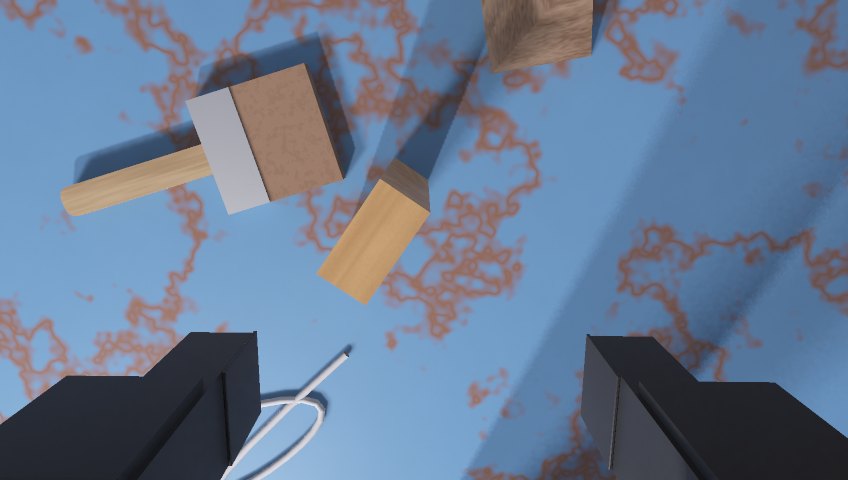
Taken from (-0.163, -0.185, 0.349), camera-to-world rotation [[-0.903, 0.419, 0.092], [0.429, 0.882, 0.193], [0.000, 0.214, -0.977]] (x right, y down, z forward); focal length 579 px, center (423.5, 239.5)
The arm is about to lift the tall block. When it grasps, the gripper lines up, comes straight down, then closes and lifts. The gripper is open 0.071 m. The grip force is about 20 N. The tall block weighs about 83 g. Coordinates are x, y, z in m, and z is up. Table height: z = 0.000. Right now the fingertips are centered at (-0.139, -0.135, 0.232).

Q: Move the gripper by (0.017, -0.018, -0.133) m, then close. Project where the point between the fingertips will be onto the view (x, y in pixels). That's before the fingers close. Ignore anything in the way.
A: (370, 220)

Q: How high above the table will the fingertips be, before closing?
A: 0.099 m

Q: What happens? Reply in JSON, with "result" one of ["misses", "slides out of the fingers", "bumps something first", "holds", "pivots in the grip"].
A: {"result": "holds"}
